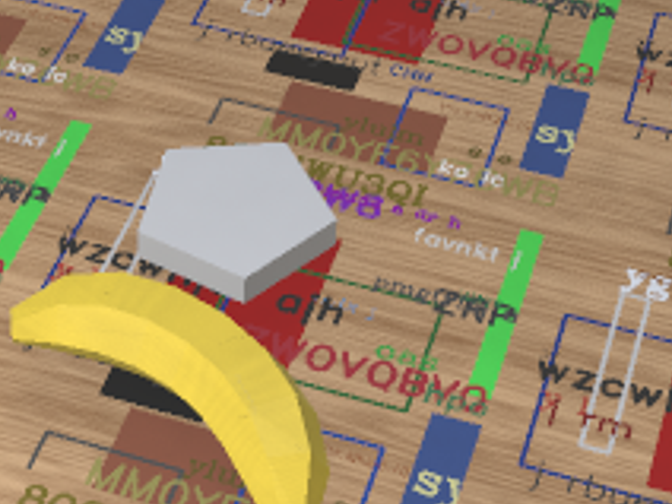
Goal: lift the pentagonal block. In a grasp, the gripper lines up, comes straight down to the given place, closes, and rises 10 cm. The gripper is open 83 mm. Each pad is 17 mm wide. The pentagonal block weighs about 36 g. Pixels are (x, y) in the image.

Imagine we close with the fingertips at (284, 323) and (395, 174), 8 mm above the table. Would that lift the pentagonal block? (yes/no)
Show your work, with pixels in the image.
Way in: clear.
The fingers overlap it by 4 mm from their tips.
They only catch its edge, so the first finger pushes it aside.
Answer: no
